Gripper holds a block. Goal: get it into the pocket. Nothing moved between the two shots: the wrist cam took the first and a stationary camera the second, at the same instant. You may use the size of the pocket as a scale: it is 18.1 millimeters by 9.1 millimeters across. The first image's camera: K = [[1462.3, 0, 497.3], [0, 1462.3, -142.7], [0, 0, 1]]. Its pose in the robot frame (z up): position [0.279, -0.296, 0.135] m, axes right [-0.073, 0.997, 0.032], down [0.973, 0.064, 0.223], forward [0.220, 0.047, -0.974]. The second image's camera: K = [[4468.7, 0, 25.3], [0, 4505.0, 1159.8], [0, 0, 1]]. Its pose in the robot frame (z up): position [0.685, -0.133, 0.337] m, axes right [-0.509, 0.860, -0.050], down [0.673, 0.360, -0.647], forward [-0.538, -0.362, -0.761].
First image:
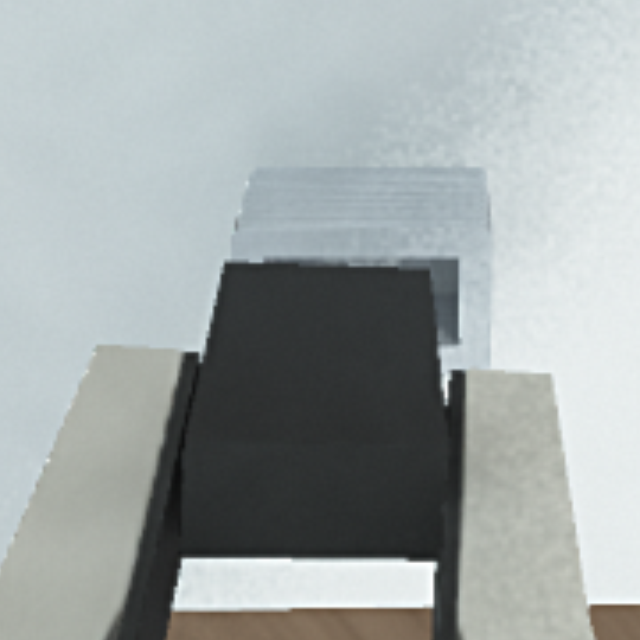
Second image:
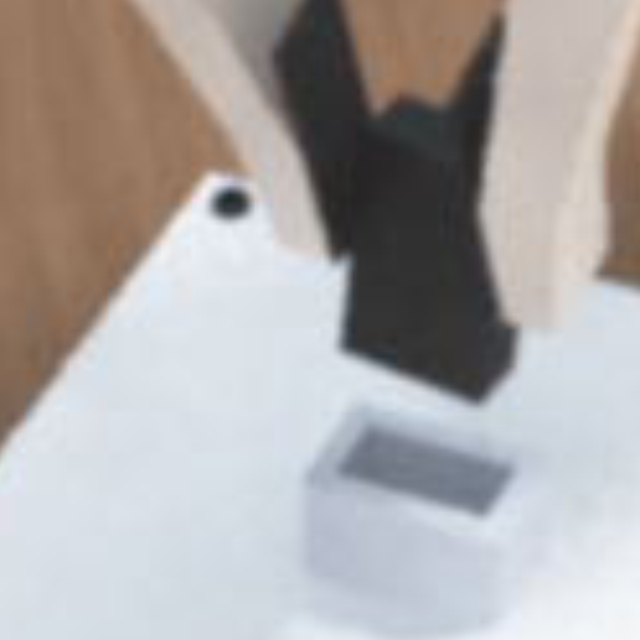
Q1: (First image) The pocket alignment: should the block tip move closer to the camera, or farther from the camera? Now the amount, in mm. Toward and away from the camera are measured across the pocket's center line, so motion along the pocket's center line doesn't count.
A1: 5 mm farther
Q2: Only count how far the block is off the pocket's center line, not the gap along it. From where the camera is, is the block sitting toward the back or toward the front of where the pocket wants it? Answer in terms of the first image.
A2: front
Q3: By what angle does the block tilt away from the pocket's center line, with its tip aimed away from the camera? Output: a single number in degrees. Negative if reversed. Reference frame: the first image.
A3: 5
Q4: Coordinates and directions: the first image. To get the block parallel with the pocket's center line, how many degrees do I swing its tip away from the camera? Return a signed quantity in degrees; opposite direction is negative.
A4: -5
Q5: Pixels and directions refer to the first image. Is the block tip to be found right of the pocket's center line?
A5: no
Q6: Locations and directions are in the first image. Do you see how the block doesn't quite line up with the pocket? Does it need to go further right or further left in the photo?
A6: It needs to go further right.
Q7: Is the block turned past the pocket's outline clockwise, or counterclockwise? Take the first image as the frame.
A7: clockwise
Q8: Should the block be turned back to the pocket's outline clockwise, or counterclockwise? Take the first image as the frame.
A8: counterclockwise
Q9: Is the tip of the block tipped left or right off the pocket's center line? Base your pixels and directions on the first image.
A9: left
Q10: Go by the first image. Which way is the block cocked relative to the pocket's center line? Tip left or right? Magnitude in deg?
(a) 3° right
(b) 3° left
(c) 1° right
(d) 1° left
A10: b
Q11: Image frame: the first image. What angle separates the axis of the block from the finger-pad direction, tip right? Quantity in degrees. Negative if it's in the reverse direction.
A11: -4
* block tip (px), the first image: (324, 311)
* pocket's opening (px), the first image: (362, 302)
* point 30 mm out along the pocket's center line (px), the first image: (338, 516)
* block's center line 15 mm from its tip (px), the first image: (319, 400)
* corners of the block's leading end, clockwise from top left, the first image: (224, 260), (429, 268), (423, 360), (219, 354)
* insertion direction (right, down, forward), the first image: [-0.03, -0.22, 0.97]
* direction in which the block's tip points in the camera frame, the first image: [-0.09, -0.14, 0.99]
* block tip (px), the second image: (426, 360)
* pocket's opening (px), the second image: (426, 470)
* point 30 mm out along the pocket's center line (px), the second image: (431, 248)
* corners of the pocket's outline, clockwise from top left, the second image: (367, 423), (519, 467), (486, 518), (333, 473)
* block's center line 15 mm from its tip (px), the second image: (441, 244)
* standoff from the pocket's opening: 10 mm
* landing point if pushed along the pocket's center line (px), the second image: (424, 435)
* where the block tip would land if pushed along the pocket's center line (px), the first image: (334, 251)
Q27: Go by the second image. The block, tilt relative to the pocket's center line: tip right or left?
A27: left
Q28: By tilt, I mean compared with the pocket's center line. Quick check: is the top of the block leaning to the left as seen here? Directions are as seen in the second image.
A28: No.
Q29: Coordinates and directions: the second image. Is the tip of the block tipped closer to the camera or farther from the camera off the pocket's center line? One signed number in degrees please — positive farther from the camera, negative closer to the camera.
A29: -3
